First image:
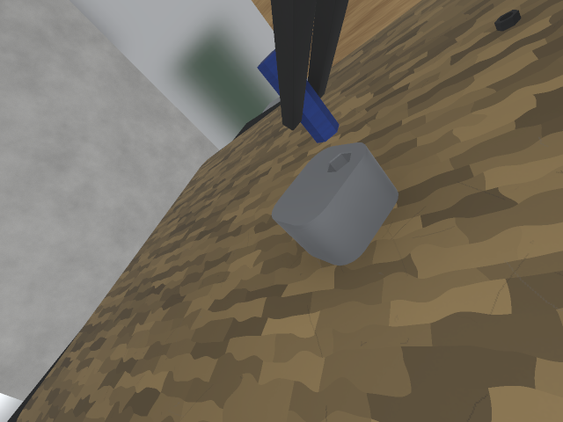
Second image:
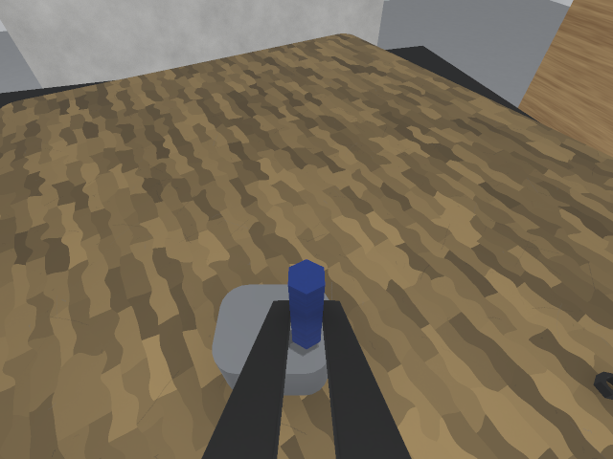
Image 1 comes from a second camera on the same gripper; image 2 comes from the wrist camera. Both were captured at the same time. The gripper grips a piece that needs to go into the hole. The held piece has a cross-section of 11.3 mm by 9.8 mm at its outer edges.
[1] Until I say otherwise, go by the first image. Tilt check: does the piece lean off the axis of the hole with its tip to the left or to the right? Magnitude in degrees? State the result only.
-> 0°

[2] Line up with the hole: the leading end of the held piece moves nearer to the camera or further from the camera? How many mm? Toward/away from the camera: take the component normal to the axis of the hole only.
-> Further, 2.9 mm

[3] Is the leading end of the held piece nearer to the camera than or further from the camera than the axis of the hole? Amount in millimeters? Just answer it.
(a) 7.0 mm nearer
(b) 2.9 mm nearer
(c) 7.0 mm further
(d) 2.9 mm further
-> b
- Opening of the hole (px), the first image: (338, 161)
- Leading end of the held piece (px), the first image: (328, 133)
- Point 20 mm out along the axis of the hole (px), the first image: (311, 127)
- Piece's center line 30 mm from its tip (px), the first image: (280, 71)
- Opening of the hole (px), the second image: (302, 338)
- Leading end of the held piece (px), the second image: (306, 333)
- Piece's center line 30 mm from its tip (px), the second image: (306, 288)
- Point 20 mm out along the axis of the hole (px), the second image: (302, 314)
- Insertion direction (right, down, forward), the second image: [0.00, 0.67, 0.74]
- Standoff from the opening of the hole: 14.2 mm
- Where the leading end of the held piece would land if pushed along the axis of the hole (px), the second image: (306, 349)
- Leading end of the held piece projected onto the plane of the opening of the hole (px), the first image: (347, 158)
